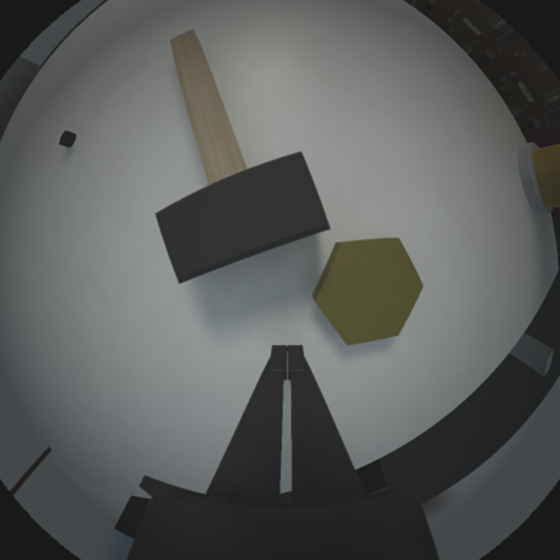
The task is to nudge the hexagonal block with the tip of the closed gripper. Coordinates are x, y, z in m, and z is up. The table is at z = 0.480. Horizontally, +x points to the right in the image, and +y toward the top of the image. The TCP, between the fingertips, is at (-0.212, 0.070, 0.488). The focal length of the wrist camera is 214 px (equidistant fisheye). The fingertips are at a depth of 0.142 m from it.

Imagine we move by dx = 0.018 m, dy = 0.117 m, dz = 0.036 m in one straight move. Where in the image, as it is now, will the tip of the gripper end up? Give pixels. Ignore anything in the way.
(329, 150)

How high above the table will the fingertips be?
0.044 m

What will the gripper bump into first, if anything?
The mallet

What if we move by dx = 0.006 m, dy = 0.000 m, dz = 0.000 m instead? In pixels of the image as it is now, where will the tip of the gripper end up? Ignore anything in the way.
(295, 349)

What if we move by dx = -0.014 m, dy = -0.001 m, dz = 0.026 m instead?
(263, 372)

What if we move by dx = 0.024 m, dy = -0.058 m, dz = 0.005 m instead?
(315, 411)

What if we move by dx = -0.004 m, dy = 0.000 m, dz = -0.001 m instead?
(281, 348)
